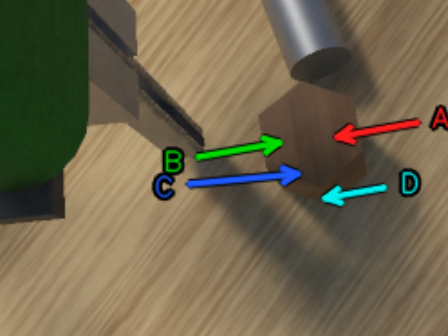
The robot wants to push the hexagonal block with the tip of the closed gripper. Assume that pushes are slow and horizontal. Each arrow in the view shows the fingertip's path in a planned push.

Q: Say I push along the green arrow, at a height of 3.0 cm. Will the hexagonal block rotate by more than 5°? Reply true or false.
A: false
